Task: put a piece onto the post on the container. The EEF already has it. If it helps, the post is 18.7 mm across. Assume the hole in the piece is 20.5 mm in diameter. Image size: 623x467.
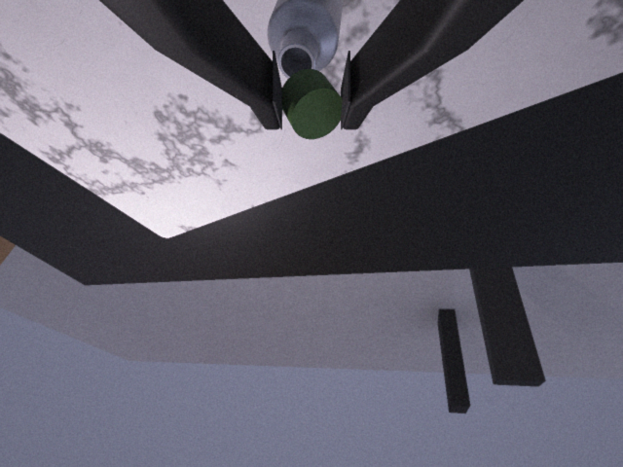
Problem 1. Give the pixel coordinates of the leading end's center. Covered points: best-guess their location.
(304, 95)
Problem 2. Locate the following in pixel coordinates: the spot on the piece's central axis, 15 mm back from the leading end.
(317, 114)
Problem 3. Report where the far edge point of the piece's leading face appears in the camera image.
(300, 118)
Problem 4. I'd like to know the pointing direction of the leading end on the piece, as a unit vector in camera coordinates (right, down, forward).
[-0.35, -0.76, 0.55]
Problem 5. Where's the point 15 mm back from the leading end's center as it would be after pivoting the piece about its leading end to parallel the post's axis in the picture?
(300, 115)
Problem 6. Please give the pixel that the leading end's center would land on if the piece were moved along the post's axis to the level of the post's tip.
(311, 63)
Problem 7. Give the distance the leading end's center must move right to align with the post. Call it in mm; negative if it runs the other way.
-7.0
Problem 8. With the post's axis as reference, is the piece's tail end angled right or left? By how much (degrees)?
Right, 26 deg
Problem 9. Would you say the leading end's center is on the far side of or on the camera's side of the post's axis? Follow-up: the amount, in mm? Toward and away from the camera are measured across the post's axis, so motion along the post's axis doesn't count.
Camera's side, 2.2 mm
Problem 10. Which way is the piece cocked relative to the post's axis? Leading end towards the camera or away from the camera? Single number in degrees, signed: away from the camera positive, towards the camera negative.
7
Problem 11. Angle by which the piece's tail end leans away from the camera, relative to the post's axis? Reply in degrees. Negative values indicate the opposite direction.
-7
